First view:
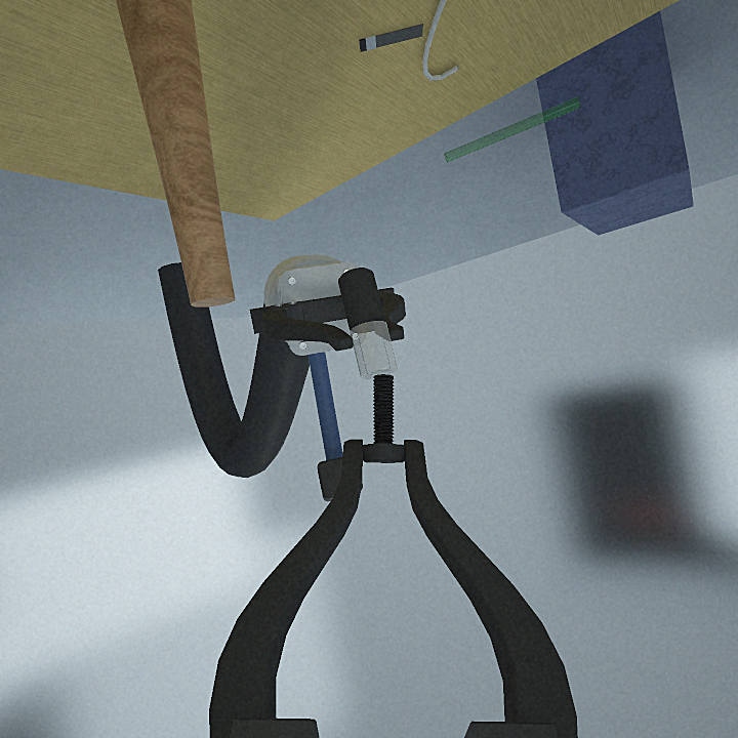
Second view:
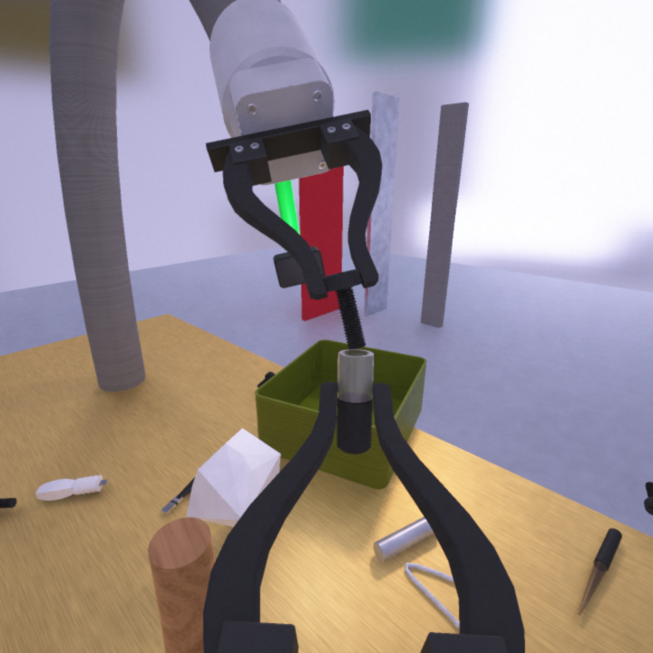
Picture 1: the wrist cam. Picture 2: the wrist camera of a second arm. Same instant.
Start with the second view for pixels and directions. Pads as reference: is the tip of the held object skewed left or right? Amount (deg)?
0°
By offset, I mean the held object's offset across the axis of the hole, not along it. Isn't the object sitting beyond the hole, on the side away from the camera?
Yes
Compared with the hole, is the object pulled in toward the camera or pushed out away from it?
Pushed out
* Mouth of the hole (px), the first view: (379, 373)
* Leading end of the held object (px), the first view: (383, 376)
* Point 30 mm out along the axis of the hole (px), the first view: (398, 451)
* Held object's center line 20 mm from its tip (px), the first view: (383, 429)
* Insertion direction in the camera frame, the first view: [-0.23, -0.95, 0.20]
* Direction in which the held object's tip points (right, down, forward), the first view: [0.01, -0.97, 0.23]
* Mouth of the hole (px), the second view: (355, 352)
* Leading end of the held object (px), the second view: (357, 346)
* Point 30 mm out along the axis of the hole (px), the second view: (357, 280)
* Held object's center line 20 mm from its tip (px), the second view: (346, 300)
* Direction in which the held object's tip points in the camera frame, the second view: [0.23, 0.96, 0.15]
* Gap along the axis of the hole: 0.0019 m
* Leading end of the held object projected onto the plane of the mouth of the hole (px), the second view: (357, 351)
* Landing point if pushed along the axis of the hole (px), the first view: (382, 371)
